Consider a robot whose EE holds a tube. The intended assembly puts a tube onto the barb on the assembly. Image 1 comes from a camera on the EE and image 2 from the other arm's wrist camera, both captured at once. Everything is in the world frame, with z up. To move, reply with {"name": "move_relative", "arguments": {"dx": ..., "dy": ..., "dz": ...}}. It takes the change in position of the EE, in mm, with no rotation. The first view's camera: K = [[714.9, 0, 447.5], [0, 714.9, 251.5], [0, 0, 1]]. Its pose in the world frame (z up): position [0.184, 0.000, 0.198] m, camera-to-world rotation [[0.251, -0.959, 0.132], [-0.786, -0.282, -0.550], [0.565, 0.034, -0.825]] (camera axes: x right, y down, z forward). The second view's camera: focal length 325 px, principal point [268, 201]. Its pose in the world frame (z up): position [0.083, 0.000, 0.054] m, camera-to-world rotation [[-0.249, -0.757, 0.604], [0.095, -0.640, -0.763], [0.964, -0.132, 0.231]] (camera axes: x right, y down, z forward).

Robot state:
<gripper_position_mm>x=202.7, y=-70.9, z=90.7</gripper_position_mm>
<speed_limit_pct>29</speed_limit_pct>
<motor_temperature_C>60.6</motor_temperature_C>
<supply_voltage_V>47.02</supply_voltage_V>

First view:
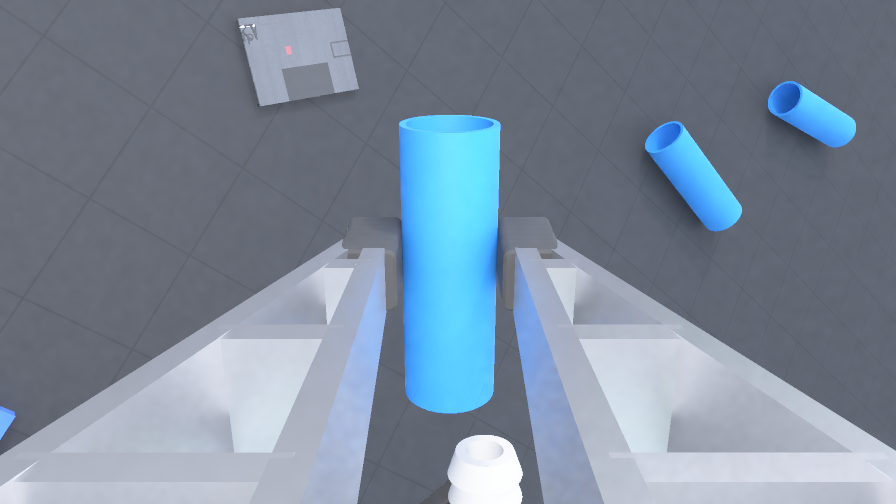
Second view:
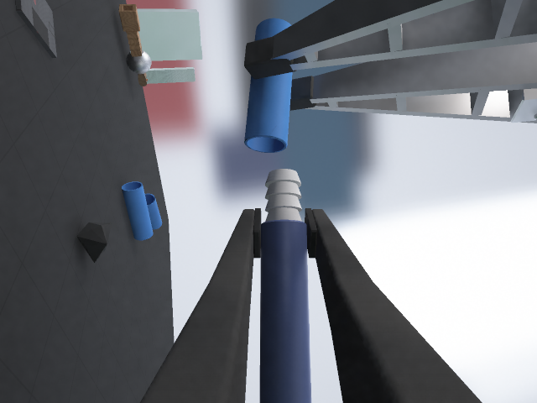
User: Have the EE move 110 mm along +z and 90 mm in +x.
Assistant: {"name": "move_relative", "arguments": {"dx": 90.0, "dy": 0.0, "dz": 110.0}}
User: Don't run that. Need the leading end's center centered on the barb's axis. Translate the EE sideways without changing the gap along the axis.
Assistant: {"name": "move_relative", "arguments": {"dx": -0.1, "dy": -3.0, "dz": 7.4}}
